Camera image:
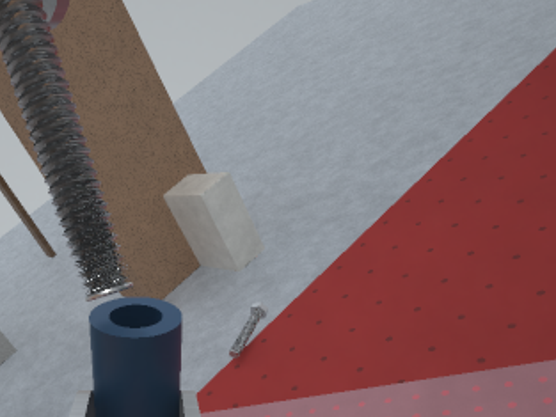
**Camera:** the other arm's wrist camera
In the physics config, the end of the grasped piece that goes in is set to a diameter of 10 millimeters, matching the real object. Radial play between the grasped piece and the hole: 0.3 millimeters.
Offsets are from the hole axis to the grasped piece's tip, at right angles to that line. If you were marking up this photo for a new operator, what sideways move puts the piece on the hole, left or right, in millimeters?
Right, 4.8 mm
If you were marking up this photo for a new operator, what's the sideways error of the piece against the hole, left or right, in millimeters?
Left, 4.8 mm
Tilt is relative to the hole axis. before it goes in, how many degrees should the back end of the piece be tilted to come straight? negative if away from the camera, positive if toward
+23°
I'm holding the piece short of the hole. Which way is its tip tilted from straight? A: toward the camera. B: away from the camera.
A
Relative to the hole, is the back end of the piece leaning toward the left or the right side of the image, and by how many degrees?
Toward the left side, 17 degrees
